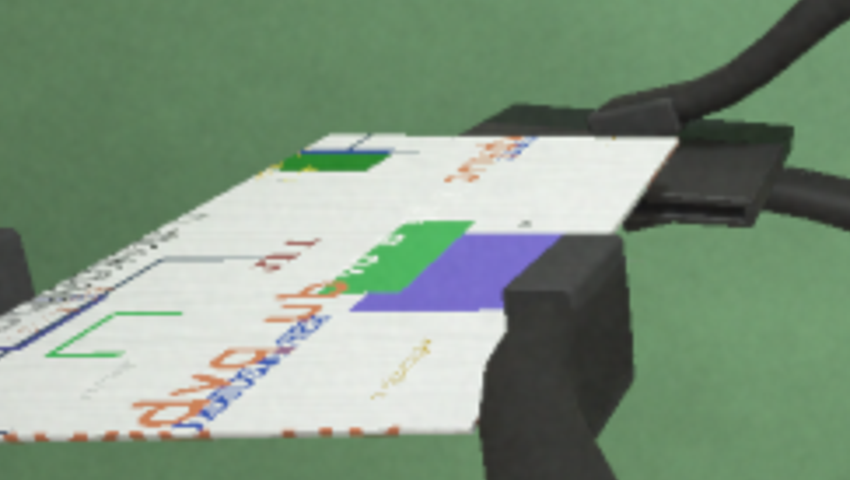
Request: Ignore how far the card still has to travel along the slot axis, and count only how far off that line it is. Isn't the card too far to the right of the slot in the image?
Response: No
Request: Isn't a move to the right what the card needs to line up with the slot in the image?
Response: Yes
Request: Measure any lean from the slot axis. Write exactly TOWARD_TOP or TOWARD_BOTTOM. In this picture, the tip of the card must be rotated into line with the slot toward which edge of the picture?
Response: TOWARD_BOTTOM
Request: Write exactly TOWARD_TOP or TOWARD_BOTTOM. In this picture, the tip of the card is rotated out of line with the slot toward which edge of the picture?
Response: TOWARD_TOP
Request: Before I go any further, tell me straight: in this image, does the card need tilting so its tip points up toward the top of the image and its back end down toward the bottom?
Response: No
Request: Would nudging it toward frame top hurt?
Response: Yes
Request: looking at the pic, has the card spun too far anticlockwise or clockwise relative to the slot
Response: anticlockwise
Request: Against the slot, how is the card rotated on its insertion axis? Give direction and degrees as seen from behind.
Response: Anticlockwise 4°
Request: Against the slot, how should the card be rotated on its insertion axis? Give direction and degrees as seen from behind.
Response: Clockwise 4°
